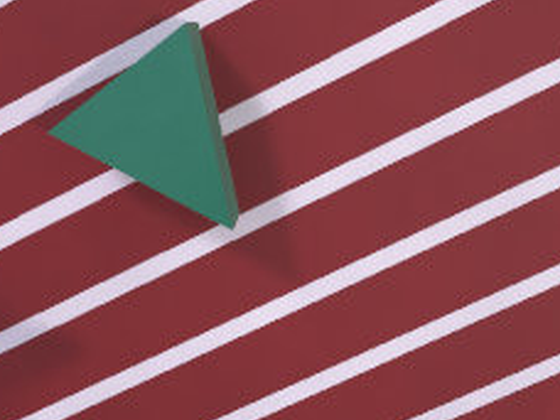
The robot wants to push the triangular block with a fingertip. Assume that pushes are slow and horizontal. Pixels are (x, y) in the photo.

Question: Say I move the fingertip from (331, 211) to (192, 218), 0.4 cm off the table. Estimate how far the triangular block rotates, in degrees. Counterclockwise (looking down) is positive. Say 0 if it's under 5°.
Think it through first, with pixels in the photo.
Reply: In the photo, it goes mostly left.
The center of mass is at (163, 126). Projected to the push's height, it's at (167, 124).
The push's line passes below the center of mass.
Pushing left, below the center of mass, turns it clockwise.
Answer: -35
